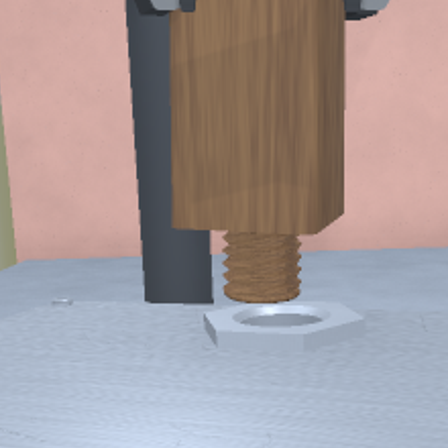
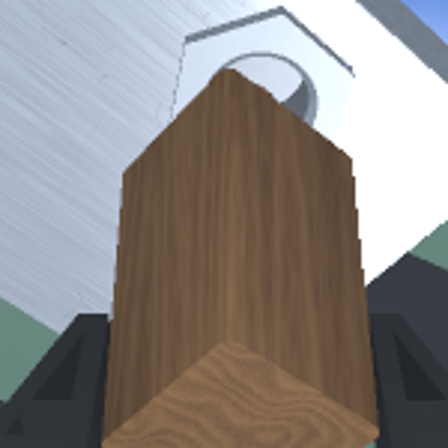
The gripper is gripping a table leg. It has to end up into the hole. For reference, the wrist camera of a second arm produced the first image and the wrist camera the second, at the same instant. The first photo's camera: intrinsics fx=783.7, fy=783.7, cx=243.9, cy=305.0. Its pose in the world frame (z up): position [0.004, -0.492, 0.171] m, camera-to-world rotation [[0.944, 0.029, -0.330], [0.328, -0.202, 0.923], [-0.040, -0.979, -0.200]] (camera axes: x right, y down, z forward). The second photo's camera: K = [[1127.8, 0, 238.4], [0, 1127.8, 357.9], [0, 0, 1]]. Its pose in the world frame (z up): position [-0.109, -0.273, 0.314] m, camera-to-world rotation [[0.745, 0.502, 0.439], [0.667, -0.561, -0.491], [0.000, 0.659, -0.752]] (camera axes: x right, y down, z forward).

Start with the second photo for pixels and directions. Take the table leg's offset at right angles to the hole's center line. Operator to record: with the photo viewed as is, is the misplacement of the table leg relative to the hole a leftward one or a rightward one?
Leftward
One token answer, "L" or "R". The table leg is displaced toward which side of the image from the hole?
L
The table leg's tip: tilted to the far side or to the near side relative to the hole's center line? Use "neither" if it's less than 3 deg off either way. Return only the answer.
near side
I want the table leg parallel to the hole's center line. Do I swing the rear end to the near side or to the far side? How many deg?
near side, 4 deg
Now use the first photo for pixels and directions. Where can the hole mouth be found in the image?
(281, 315)
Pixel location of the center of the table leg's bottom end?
(262, 294)
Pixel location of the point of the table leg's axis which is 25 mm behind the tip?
(261, 168)
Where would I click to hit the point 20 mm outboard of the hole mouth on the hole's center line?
(278, 217)
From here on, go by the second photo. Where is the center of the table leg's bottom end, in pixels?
(237, 117)
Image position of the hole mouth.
(260, 105)
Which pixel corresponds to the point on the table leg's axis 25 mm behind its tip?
(237, 207)
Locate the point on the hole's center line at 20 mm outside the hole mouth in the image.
(262, 166)
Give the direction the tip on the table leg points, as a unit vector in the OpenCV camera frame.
[-0.01, -0.71, 0.70]
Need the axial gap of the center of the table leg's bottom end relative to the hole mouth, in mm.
5 mm
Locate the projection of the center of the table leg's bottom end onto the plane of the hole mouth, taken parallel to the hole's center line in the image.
(237, 104)
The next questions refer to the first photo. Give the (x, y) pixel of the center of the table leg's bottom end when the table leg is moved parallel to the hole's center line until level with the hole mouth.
(262, 317)
